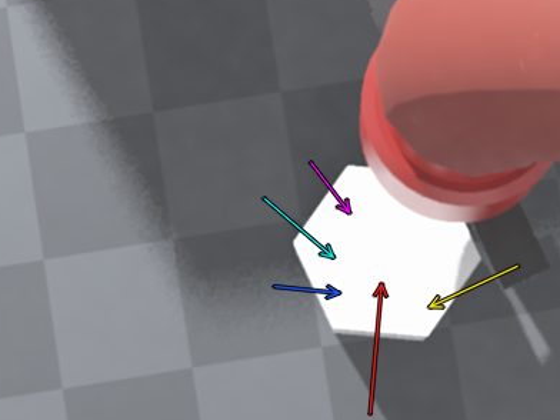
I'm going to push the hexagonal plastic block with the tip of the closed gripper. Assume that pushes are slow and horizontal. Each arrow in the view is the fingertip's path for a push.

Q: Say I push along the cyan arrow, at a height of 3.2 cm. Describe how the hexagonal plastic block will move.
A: It slides, and turns counterclockwise by about 20° (seen from above).
